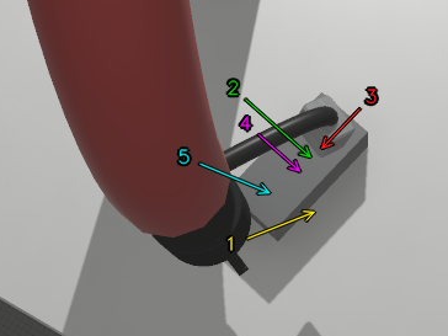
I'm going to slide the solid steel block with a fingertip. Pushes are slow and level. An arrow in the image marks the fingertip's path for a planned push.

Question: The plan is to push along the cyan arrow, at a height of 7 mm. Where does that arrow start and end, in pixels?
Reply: From [200, 163] to [269, 192]

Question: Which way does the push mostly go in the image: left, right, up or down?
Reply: right

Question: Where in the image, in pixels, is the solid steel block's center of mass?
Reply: [299, 167]

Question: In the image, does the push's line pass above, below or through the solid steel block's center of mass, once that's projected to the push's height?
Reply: Below it

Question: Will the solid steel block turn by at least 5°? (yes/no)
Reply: yes
